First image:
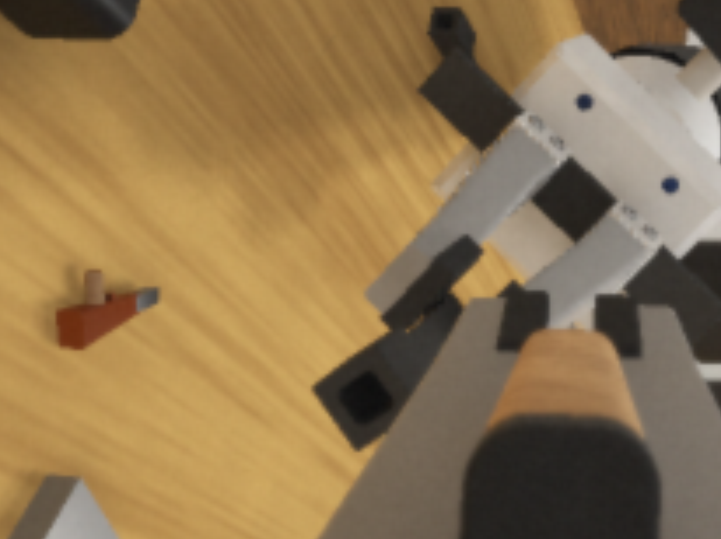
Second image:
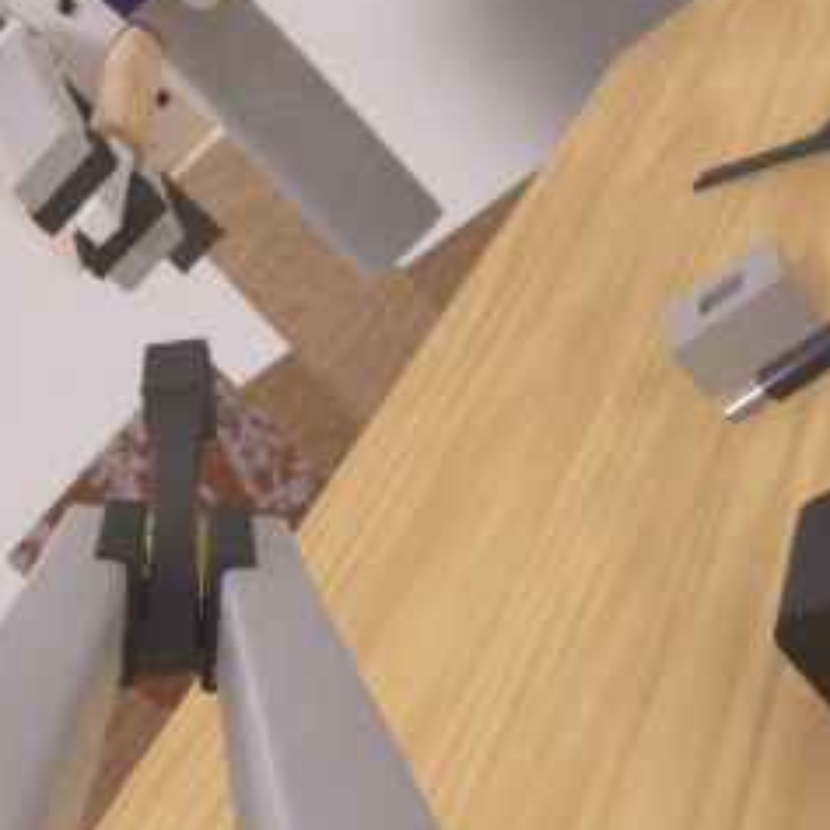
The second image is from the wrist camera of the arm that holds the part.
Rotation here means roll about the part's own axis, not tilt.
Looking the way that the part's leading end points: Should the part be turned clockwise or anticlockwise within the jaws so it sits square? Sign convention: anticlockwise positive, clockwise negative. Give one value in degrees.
-12.1
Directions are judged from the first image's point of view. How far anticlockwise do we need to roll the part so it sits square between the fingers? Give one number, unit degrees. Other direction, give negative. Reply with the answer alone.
+12.1
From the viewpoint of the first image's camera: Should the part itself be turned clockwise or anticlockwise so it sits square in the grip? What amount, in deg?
Anticlockwise, 12.1°
